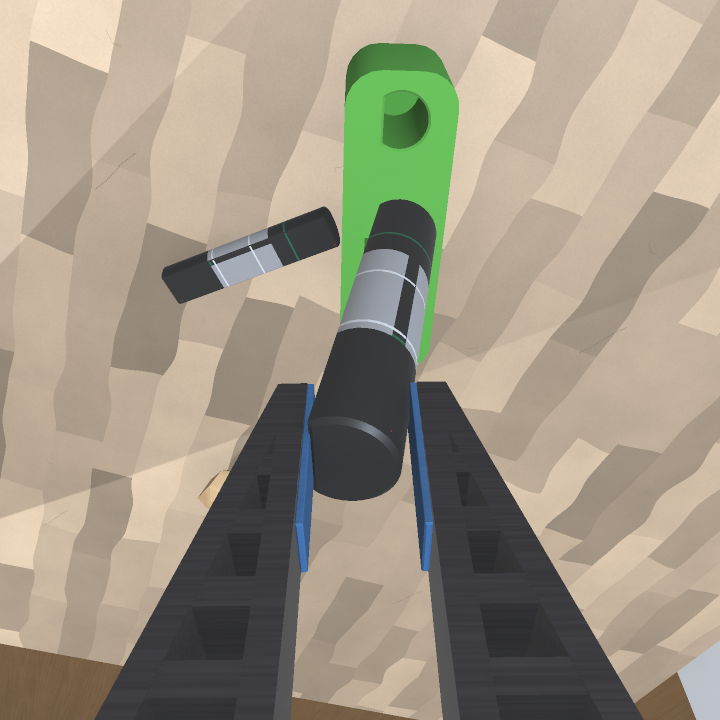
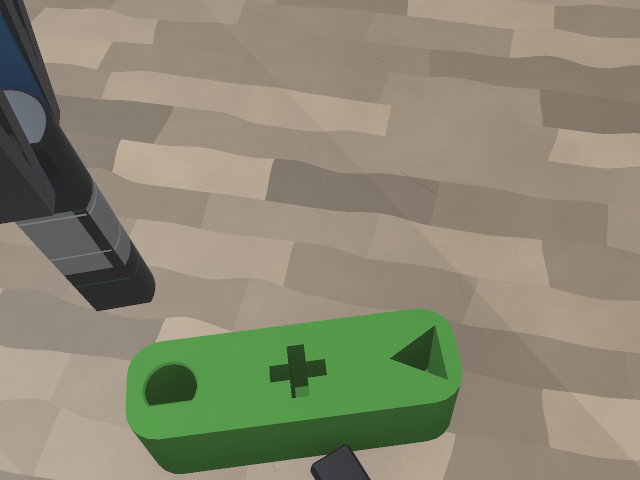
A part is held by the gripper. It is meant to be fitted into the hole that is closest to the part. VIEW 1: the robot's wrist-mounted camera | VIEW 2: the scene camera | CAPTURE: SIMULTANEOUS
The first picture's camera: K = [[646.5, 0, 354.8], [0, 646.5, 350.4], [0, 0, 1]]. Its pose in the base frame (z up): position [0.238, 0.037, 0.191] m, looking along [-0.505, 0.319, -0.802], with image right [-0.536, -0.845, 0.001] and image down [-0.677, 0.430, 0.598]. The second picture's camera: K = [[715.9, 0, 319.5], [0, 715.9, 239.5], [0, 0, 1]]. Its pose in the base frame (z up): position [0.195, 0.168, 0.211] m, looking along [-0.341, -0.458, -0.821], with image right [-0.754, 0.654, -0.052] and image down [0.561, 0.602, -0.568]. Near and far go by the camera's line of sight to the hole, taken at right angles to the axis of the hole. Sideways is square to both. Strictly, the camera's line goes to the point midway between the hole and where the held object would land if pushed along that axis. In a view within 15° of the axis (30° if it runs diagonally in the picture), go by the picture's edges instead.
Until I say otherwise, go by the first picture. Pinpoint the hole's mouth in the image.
[400, 121]
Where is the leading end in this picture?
[400, 232]
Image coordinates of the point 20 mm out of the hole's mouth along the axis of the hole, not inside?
[404, 144]
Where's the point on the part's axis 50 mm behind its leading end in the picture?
[365, 369]
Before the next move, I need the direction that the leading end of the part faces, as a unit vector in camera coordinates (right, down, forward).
[0.17, -0.59, 0.79]
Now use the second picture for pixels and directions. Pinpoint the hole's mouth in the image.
[170, 387]
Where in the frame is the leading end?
[123, 290]
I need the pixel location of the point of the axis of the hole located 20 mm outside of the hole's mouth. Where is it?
[155, 361]
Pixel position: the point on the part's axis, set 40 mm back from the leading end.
[67, 217]
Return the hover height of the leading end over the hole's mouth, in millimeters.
67 mm
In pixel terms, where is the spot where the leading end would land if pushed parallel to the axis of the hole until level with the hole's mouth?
[181, 396]
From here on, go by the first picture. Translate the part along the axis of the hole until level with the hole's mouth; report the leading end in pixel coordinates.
[387, 132]
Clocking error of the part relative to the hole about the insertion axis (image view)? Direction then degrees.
CCW 3 deg
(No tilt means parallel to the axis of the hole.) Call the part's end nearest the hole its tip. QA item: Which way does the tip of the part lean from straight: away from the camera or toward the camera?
The tip leans 2° away from the camera.
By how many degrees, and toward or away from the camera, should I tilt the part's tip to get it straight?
2 degrees, toward the camera.
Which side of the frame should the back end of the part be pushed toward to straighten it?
Right
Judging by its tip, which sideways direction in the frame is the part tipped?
Right
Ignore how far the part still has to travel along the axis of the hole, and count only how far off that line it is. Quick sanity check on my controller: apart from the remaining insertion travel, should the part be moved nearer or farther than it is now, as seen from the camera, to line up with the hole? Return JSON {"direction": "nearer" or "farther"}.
{"direction": "nearer"}
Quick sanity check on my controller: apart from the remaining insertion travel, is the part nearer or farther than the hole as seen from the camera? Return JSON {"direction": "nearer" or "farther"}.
{"direction": "farther"}
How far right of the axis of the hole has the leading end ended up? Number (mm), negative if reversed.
-4
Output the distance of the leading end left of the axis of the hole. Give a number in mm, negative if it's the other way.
4
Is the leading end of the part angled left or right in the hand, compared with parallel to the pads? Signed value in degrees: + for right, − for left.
10
